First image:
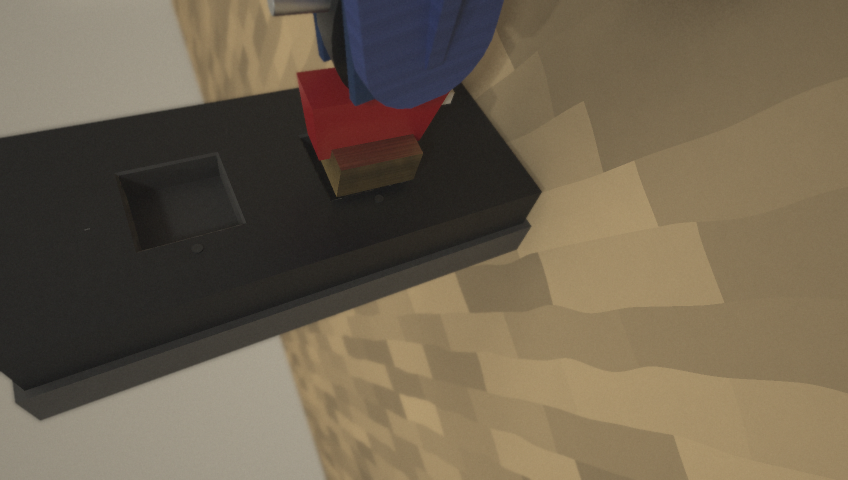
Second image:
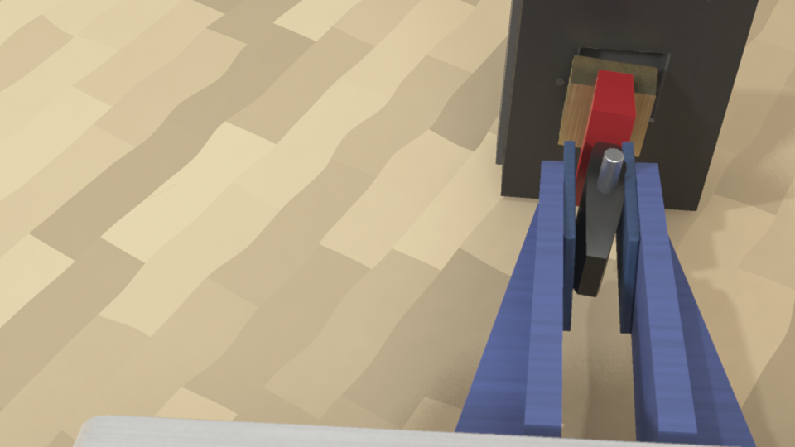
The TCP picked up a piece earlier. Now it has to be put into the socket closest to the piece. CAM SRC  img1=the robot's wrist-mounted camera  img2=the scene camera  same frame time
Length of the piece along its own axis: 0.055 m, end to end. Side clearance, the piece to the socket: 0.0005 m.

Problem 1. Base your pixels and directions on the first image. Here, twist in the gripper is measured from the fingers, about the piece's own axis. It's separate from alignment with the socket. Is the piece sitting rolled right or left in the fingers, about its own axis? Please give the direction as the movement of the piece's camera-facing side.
Left

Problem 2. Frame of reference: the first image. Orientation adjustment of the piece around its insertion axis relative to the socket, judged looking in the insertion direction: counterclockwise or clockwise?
counterclockwise

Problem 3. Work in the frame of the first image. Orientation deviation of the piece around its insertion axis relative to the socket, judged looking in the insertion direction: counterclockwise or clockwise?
clockwise

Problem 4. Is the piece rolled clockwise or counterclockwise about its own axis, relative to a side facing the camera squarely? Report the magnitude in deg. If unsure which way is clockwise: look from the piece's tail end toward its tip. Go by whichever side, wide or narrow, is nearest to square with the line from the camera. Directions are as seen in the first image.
31° counterclockwise

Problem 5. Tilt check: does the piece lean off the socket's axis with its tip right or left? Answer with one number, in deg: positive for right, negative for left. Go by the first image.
-2

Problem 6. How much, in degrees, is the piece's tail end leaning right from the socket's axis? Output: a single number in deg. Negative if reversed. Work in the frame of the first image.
+2

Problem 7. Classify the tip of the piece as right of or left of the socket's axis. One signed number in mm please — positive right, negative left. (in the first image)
+1.1

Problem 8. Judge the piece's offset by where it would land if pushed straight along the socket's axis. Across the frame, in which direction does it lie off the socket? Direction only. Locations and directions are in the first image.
right

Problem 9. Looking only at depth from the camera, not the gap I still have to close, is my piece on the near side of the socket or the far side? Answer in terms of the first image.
It's on the near side.

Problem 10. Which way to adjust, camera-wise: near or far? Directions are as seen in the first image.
Far.

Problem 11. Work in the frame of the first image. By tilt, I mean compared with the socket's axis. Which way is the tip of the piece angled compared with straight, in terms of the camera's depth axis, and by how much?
Away from the camera, 4°

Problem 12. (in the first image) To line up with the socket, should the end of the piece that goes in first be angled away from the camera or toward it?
toward
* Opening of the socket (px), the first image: (355,157)
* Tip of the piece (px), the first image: (360,157)
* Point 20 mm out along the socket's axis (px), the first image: (365,87)
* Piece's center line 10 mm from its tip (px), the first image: (367,127)
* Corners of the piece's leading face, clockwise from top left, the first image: (310,135), (381,122), (410,180), (337,197)
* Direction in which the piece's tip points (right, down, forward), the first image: [-0.24, 0.49, 0.84]
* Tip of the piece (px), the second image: (608,90)
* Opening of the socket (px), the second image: (617,85)
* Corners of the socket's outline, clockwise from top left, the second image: (580,48), (668,55), (653,120), (569,113)
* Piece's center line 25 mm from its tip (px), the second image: (601,168)
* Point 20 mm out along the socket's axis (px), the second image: (620,146)
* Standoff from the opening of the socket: 2.0 mm
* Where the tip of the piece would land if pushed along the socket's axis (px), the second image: (608,84)
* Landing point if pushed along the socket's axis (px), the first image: (359,163)

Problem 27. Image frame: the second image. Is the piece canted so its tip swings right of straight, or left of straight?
Right

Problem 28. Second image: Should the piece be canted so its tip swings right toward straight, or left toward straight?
Left
